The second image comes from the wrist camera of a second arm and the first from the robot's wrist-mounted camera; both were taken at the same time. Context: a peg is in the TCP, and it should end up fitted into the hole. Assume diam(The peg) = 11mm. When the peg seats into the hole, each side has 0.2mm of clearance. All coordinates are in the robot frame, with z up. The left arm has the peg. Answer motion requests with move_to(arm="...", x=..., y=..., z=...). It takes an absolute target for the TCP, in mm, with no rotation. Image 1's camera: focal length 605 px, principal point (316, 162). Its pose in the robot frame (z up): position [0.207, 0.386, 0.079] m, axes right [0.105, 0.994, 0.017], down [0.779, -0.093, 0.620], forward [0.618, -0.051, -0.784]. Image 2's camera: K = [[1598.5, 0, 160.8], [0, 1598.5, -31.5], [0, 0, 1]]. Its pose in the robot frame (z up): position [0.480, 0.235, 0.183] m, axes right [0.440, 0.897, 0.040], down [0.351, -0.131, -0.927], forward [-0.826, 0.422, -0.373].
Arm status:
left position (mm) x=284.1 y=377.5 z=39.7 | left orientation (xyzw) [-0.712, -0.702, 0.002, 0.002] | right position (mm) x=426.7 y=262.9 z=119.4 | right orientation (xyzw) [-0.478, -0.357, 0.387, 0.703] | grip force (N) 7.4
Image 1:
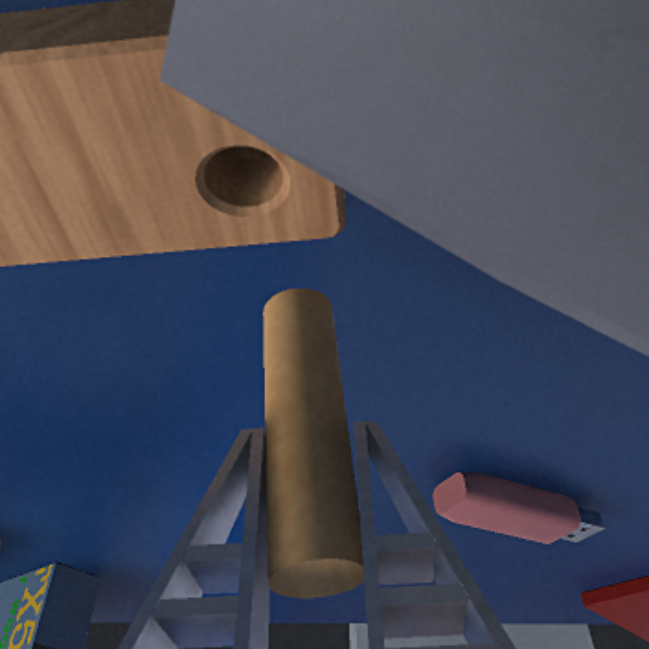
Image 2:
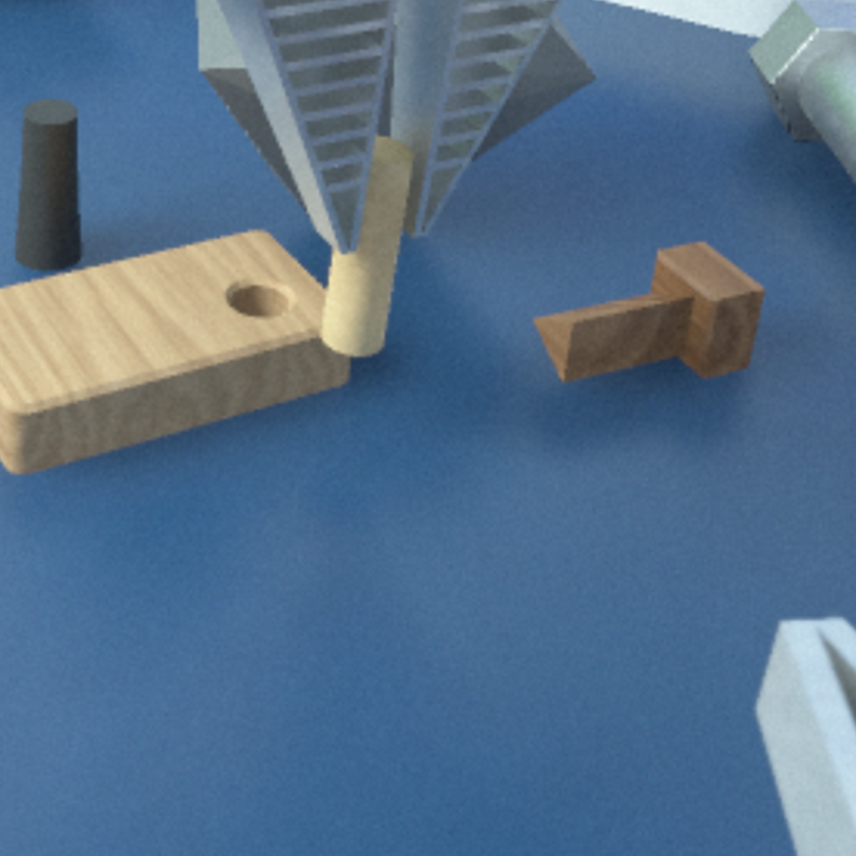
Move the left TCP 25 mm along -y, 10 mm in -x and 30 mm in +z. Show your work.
Now at x=284.1 y=377.5 z=39.7
Move by x=-10.0 y=-25.0 z=30.0
x: 284.1 - 10.0 = 274.1
y: 377.5 - 25.0 = 352.5
z: 39.7 + 30.0 = 69.7
So: move_to(arm="left", x=274.1, y=352.5, z=69.7)

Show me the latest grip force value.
7.4 N
